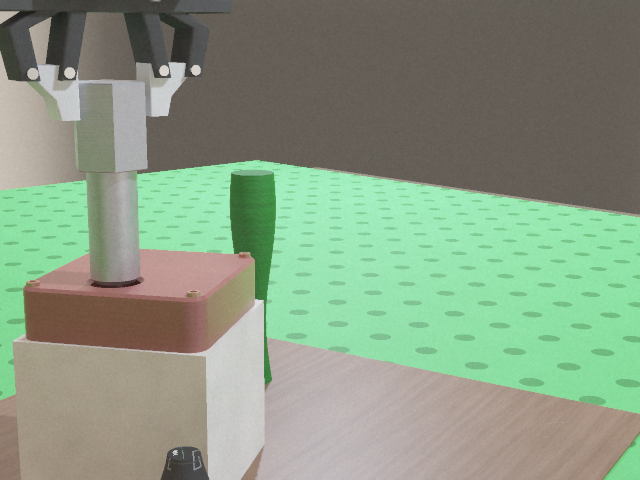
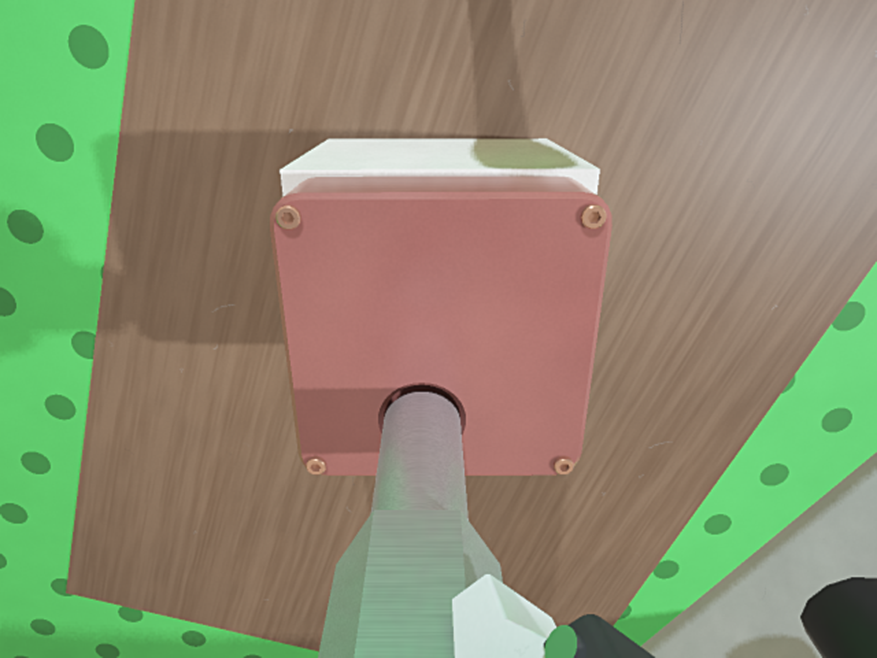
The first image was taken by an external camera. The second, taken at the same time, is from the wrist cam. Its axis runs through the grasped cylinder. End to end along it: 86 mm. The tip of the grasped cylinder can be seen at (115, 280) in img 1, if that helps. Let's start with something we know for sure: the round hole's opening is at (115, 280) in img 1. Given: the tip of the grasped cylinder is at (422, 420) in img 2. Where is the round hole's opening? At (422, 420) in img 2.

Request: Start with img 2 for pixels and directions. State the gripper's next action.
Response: It's lined up and straight, so guide it straight in.
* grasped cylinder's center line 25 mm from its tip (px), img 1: (113, 224)
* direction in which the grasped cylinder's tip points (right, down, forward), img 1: [0.00, 0.98, 0.21]
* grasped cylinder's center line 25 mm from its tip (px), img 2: (420, 480)
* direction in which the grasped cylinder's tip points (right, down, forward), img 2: [0.00, -0.41, 0.91]
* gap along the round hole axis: 0.1 mm
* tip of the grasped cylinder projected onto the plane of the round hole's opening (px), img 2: (422, 420)
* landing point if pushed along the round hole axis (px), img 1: (115, 280)
